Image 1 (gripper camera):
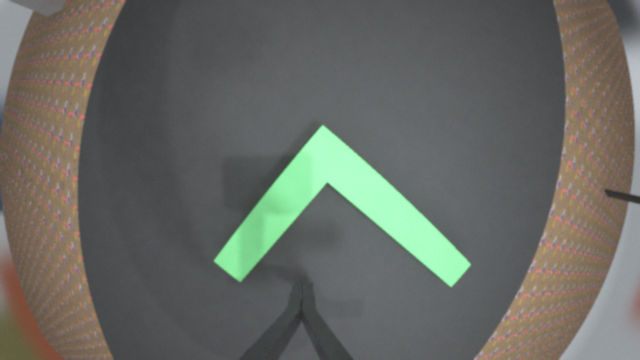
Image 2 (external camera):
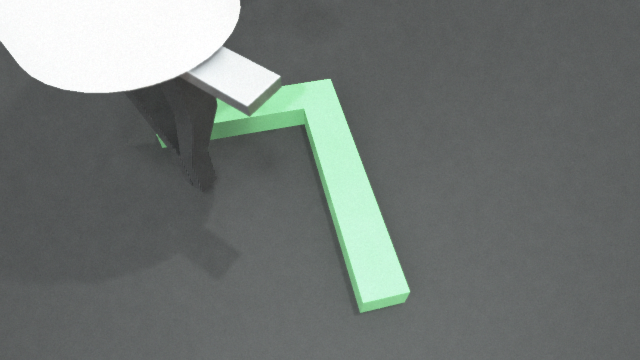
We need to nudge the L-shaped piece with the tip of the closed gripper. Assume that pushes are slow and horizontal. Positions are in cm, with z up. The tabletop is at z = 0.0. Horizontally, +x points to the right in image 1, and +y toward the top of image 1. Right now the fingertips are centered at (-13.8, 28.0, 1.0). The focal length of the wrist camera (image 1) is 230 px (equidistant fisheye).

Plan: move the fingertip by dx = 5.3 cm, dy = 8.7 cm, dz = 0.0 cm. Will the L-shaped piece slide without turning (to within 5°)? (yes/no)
yes
